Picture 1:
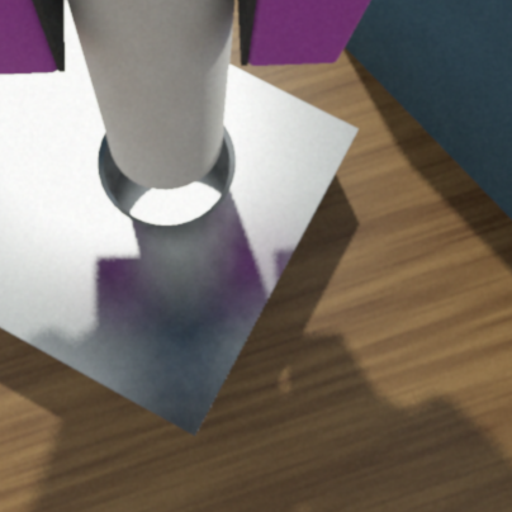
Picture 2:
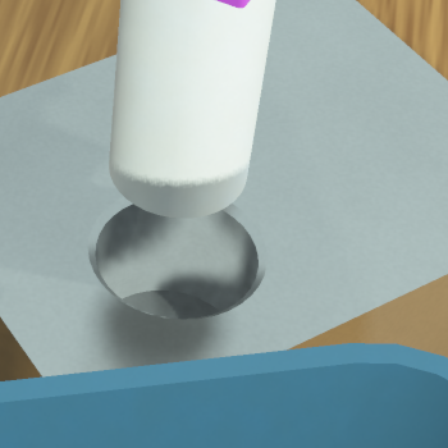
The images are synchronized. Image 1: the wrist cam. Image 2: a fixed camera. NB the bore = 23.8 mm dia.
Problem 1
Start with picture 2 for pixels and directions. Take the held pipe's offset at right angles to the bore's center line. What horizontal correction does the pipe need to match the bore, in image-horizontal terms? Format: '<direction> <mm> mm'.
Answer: right 1 mm
